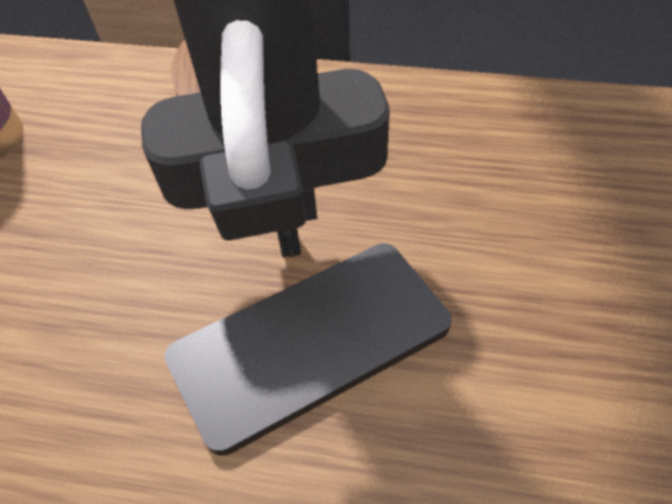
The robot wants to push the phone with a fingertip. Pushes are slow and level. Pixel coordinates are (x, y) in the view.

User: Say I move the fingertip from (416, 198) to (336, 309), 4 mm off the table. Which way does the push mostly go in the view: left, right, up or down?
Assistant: down

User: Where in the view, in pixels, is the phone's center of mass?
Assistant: (310, 339)

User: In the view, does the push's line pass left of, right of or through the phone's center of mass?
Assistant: Through it

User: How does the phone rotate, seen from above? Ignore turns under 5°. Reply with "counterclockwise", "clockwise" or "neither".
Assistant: neither
